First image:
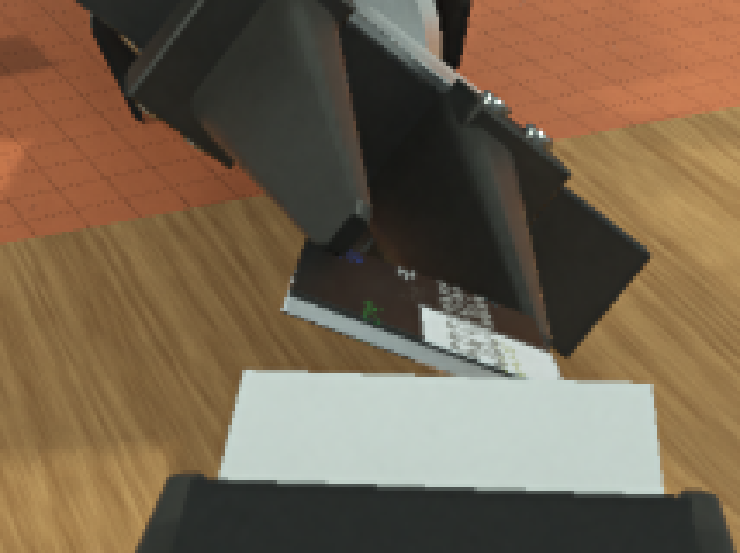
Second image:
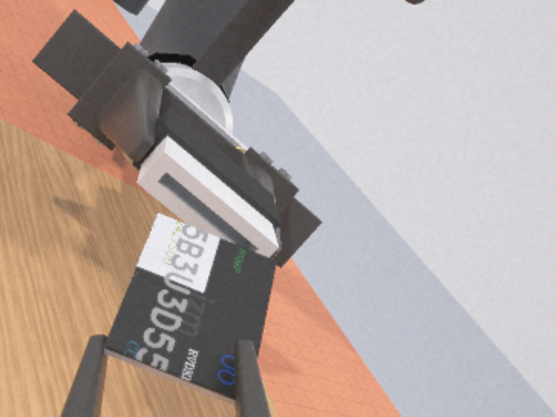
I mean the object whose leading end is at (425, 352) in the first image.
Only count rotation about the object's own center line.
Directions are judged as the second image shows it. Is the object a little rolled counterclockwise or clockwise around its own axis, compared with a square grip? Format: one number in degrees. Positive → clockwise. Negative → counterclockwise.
17

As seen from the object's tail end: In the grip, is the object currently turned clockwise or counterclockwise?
clockwise

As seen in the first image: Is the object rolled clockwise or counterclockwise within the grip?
counterclockwise

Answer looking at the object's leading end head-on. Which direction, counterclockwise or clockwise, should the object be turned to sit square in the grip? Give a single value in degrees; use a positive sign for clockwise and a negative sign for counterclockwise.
17
